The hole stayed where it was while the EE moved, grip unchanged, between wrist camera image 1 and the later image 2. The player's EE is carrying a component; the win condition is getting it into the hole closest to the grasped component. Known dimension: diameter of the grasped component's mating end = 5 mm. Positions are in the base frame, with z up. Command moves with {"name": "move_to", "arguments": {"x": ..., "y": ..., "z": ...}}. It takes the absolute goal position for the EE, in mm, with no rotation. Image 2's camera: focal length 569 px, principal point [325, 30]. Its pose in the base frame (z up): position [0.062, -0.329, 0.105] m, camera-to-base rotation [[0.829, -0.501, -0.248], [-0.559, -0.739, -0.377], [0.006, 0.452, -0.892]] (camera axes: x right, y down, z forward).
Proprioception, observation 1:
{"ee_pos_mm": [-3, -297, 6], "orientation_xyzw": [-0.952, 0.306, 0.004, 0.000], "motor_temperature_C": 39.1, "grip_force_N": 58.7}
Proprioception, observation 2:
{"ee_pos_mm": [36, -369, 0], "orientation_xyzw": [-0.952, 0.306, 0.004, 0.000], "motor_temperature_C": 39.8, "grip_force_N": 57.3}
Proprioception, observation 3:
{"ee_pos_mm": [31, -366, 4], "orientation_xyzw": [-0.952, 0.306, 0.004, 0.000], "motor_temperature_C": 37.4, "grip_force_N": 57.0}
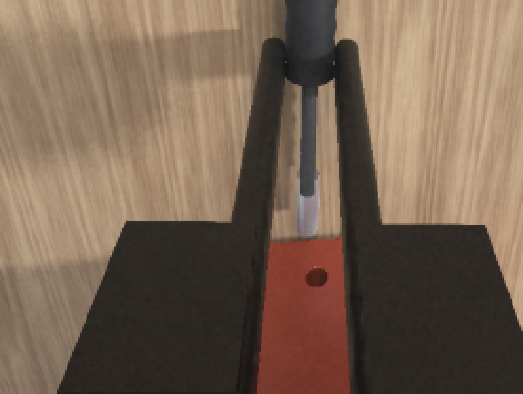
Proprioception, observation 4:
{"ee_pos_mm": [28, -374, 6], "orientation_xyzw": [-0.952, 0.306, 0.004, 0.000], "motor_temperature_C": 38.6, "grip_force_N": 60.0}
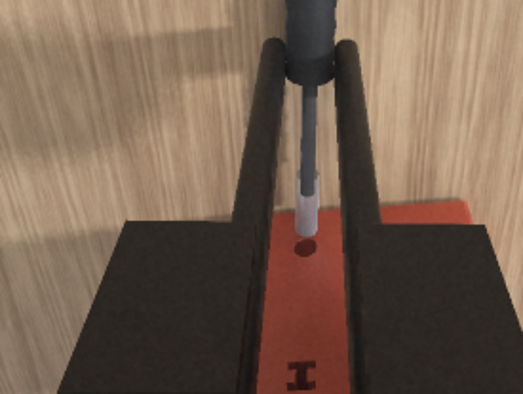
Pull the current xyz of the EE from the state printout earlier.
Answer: [28, -374, 6]
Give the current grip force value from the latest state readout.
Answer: 60.0 N
